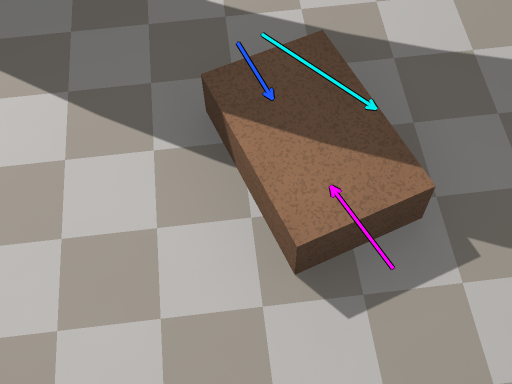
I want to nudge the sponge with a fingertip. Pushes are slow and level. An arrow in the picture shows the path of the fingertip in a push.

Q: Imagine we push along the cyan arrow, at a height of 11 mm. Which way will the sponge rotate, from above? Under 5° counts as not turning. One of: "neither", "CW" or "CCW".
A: CW

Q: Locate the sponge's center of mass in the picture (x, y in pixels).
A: [309, 144]
